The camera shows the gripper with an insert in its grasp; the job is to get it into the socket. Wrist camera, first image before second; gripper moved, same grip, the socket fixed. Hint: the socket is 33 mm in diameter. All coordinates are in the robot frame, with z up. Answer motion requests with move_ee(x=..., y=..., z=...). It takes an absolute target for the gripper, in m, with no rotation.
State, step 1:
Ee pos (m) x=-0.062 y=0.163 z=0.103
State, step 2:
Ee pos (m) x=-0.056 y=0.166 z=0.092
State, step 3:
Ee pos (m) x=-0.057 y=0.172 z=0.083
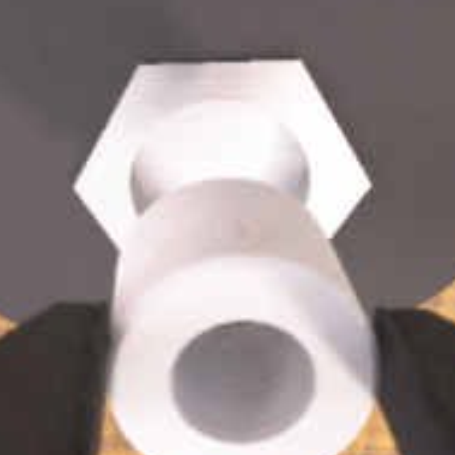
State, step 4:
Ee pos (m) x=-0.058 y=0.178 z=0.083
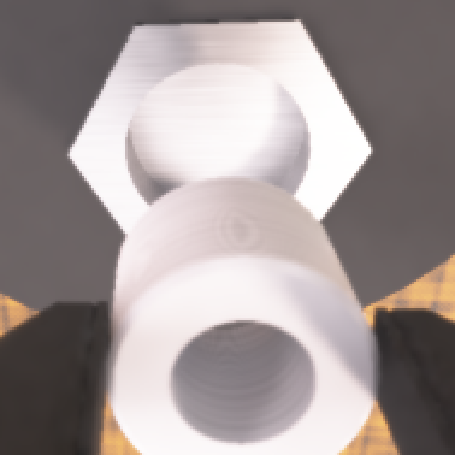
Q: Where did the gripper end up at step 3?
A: x=-0.057 y=0.172 z=0.083
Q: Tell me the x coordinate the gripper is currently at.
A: -0.058
